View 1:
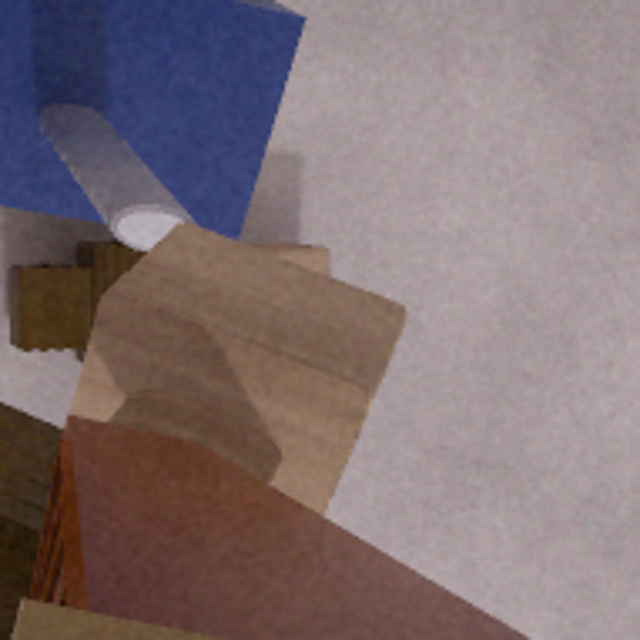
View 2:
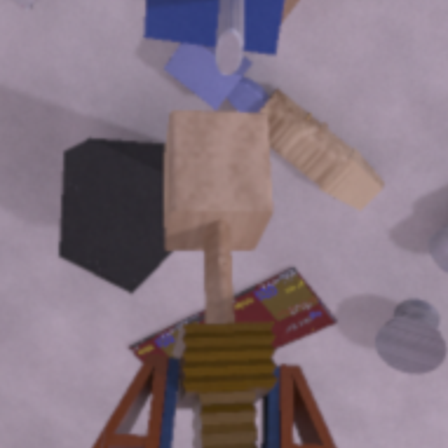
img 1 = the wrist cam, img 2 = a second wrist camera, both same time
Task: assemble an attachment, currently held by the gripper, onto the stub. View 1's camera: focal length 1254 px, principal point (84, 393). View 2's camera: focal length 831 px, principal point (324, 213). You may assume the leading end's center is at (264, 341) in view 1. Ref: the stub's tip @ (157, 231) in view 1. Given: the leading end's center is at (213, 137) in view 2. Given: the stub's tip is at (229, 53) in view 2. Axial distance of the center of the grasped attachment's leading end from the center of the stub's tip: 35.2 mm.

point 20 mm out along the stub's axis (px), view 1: (210, 298)
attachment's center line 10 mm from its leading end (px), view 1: (232, 387)
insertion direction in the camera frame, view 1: [-0.22, -0.45, 0.86]
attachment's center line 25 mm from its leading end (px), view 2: (217, 272)
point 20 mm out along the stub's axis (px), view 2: (227, 97)
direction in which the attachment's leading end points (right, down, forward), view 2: [-0.08, -0.94, 0.33]
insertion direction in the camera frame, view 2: [-0.07, -0.58, 0.81]
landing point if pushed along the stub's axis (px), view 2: (218, 54)
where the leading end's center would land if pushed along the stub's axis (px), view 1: (158, 212)

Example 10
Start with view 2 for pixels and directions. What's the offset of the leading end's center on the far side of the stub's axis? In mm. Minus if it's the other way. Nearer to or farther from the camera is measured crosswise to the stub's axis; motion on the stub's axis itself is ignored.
0.3

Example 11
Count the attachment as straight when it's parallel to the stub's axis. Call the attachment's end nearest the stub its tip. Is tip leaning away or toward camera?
toward

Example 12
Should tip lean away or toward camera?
away

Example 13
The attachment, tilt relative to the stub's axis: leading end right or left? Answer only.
left

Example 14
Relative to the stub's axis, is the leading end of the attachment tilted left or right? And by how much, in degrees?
left, 4.8°

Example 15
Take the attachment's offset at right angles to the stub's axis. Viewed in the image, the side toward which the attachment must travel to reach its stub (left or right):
Right

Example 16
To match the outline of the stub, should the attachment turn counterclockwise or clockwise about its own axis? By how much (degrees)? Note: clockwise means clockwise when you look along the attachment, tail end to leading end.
0.0°
